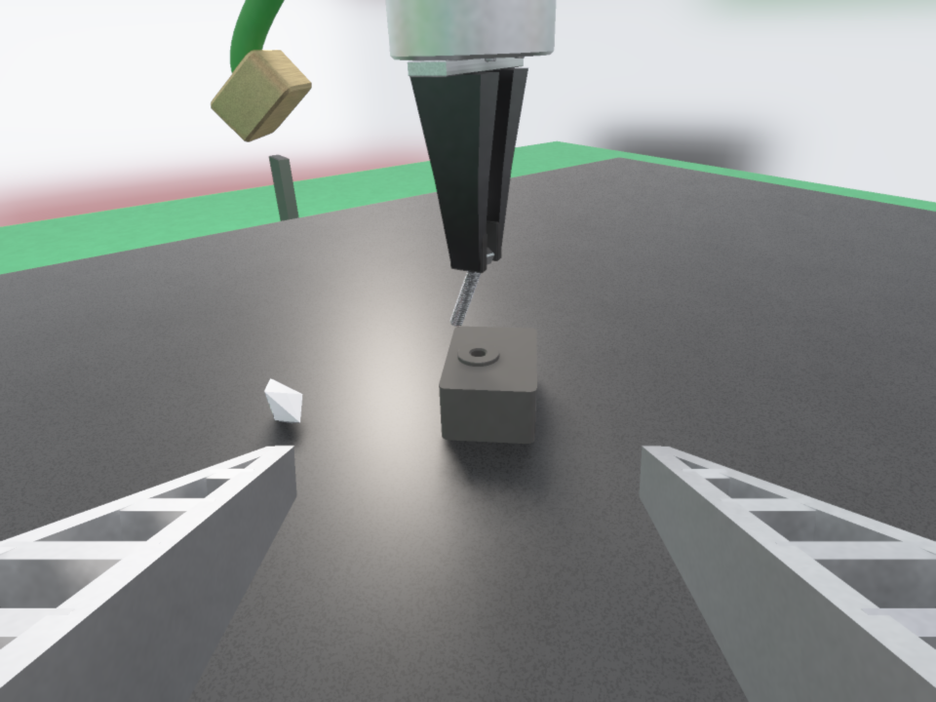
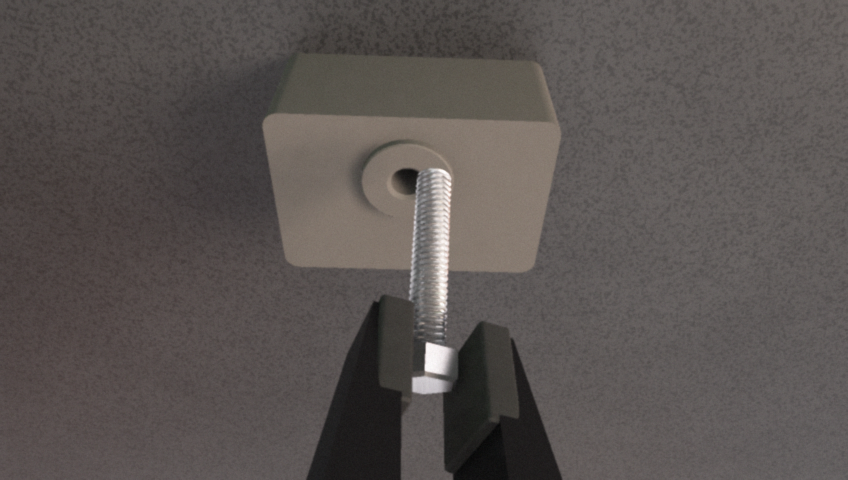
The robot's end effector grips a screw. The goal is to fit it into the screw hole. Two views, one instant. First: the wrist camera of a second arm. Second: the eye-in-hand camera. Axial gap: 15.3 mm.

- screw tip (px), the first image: (455, 323)
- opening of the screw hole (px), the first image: (478, 352)
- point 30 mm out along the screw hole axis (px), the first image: (477, 305)
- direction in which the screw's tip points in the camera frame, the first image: [-0.31, 0.80, 0.51]
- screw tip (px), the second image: (434, 176)
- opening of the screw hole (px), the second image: (407, 184)
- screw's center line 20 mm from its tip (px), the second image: (430, 253)
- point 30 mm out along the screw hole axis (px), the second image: (403, 262)
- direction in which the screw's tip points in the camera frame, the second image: [0.04, -0.87, 0.49]
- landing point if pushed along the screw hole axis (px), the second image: (433, 141)
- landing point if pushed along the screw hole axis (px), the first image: (456, 346)
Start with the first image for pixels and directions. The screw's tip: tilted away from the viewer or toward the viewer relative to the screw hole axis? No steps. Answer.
away
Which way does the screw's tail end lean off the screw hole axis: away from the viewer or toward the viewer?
toward
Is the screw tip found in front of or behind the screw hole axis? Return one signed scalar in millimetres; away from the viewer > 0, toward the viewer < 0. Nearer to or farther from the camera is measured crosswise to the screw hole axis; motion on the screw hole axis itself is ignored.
8.1
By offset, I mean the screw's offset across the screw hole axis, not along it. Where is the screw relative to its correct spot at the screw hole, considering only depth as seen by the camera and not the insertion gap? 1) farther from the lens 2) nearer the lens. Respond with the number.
1
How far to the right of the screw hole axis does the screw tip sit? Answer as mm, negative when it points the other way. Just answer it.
-12.8
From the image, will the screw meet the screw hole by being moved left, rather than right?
No
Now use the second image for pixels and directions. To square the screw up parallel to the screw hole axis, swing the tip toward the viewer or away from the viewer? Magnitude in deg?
away, 19 degrees
